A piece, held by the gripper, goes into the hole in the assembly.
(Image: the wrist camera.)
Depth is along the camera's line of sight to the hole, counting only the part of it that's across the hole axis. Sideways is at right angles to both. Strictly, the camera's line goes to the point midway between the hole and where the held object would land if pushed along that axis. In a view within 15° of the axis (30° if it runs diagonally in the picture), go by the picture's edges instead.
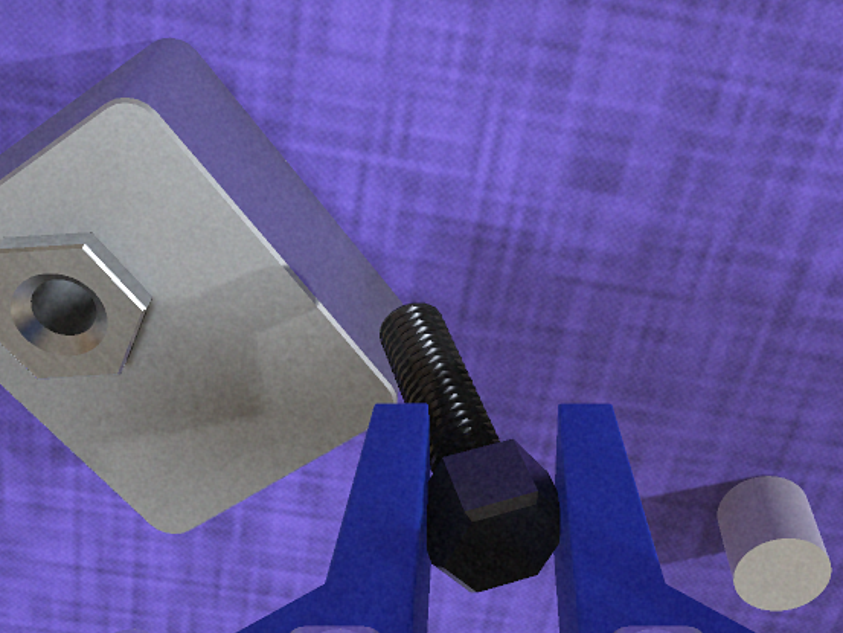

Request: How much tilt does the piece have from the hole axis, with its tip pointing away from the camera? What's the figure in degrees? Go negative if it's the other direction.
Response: -1
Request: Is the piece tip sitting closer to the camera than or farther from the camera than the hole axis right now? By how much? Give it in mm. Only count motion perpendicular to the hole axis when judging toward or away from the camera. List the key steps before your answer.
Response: Tip at (410, 327), hole at (59, 315)
Gap along the axis ≈ 10.9 mm
Pushed straight in, it lands at (415, 282)
Its miss has a component of 150.0 px closer to the camera
Scale that way ≈ 6.79 px/mm
Offset = 150.0 / 6.79 = 22.1 mm
Final answer: 22.1 mm closer
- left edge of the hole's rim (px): (26, 304)
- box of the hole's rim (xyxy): [26, 287, 92, 343]
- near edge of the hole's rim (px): (66, 289)
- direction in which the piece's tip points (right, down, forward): [-0.31, -0.63, 0.71]
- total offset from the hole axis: 45.5 mm
